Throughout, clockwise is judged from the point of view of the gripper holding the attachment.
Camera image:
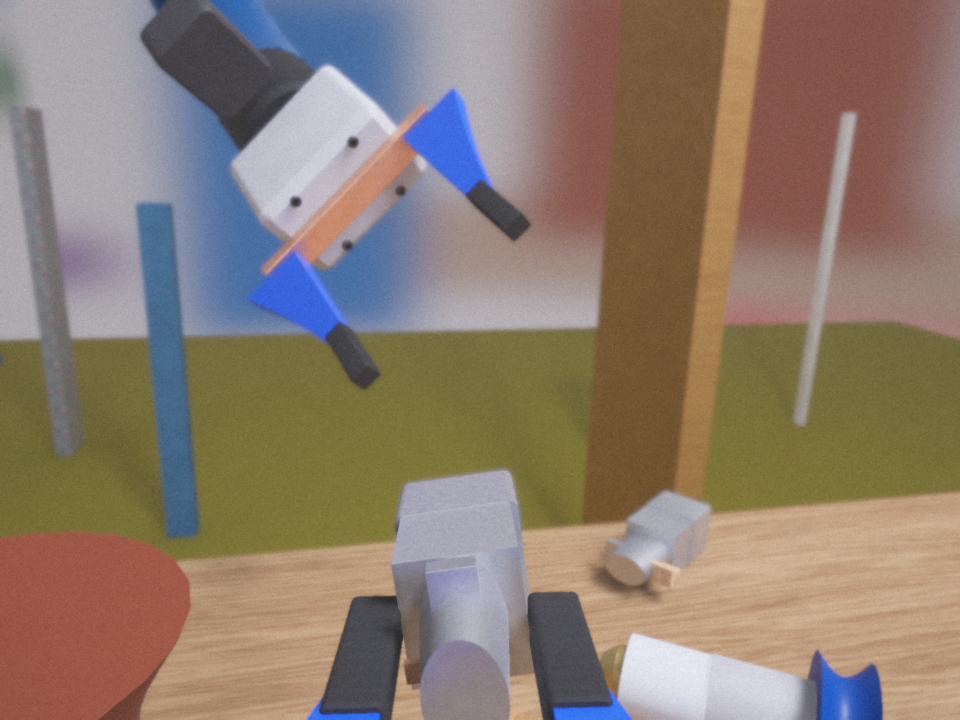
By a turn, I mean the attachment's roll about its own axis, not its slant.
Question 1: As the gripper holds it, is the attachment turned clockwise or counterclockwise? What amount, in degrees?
counterclockwise, 7 degrees

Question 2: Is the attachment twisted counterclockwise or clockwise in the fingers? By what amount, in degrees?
counterclockwise, 7 degrees
